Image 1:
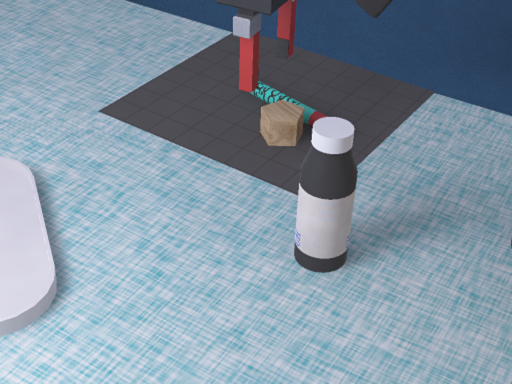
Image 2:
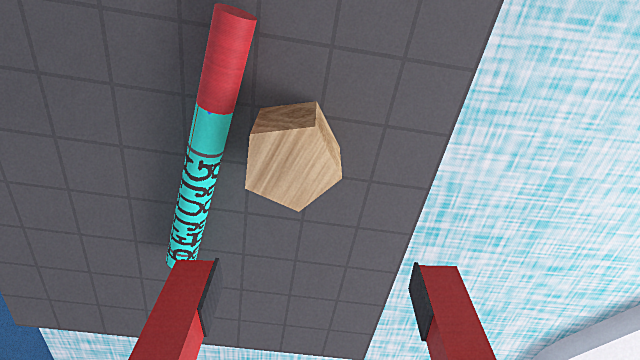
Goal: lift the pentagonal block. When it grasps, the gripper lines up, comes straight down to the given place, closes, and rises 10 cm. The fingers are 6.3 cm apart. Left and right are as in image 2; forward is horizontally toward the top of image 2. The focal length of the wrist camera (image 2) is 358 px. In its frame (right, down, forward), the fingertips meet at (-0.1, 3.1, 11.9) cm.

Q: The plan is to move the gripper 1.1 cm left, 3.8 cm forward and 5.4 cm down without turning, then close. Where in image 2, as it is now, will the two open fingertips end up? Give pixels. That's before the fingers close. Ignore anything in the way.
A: (214, 104) and (369, 108)

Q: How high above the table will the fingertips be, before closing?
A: 1.9 cm

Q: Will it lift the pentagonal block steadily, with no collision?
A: No
